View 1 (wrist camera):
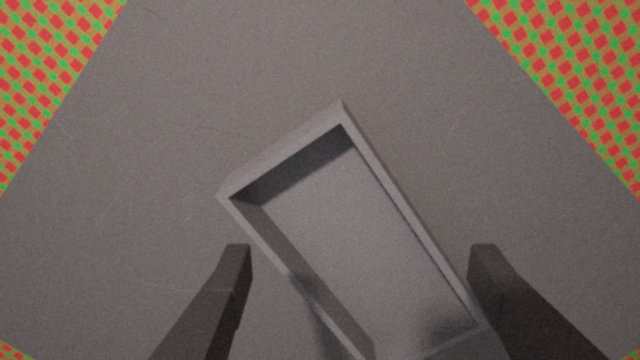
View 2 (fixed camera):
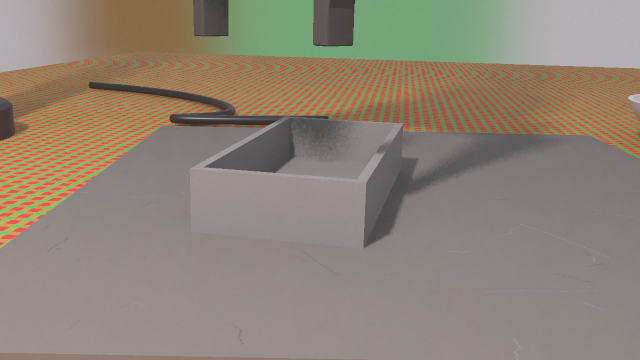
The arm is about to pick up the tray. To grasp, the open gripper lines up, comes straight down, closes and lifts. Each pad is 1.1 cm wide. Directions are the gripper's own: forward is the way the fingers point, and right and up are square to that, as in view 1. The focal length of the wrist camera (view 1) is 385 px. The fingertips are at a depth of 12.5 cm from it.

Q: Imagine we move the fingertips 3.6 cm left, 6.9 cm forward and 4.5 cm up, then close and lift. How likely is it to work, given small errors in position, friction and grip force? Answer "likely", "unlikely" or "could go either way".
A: unlikely

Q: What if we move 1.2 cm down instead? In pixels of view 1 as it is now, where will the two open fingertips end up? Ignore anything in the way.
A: (254, 290) and (463, 291)

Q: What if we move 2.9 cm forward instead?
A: (265, 220) and (443, 219)

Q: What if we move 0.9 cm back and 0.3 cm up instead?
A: (246, 268) and (479, 268)

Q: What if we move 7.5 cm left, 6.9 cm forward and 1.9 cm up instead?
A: (119, 145) and (265, 144)

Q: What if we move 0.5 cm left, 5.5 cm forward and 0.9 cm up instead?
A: (260, 175) and (417, 174)

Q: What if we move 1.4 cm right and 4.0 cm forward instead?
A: (302, 206) and (469, 206)
